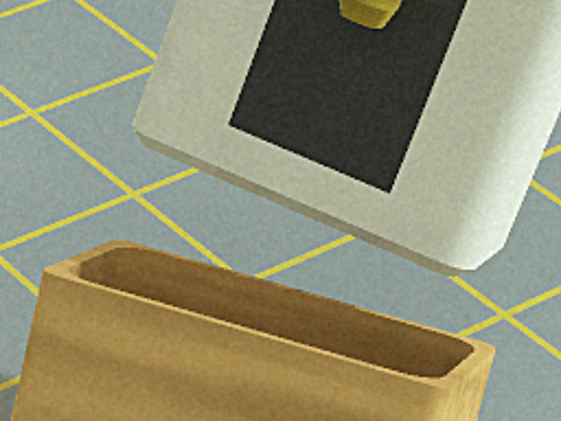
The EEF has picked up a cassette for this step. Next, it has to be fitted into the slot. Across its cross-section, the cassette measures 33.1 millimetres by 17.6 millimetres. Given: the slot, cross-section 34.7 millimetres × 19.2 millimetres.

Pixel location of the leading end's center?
[314, 197]
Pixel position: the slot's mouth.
[272, 309]
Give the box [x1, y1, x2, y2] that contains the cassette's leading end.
[136, 123, 488, 279]
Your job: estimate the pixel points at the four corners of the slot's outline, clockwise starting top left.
[57, 272], [126, 243], [481, 344], [436, 383]
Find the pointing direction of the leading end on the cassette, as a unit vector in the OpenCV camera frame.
[-0.31, 0.89, 0.34]
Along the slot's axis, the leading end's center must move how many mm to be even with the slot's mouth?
9.5 mm
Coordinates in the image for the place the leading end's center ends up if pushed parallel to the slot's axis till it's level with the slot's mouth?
[289, 298]
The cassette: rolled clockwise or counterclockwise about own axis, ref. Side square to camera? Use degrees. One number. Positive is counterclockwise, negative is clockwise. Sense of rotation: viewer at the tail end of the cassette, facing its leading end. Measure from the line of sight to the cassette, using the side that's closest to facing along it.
-11
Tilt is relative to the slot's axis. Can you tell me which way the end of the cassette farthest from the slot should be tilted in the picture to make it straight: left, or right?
Left
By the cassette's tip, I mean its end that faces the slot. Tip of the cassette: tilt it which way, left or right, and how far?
7° to the right
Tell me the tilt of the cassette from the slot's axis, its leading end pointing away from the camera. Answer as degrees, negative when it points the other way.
+3
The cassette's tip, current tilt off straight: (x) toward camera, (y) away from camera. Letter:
y
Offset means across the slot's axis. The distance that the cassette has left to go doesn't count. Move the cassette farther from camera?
No
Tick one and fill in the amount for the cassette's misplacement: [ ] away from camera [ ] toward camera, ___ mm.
Away from camera, 6.1 mm
